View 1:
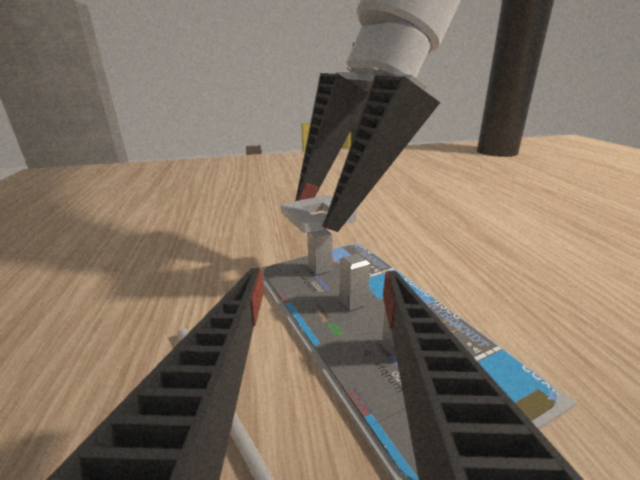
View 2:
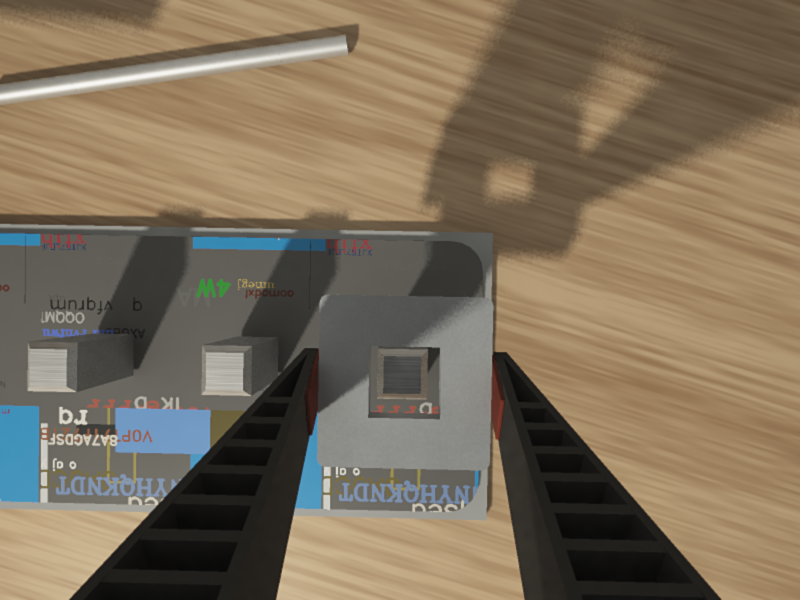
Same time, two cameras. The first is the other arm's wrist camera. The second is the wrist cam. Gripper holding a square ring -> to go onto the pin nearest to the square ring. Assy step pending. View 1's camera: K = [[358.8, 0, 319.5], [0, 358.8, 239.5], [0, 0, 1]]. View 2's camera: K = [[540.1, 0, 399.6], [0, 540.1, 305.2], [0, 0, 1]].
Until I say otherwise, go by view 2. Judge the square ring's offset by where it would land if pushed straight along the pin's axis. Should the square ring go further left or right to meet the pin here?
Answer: left
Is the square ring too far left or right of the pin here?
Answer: right
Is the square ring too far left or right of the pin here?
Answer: right
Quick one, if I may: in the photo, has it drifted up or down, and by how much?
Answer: Up, 1 mm
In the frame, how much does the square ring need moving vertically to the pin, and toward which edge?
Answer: 1 mm, toward the bottom edge
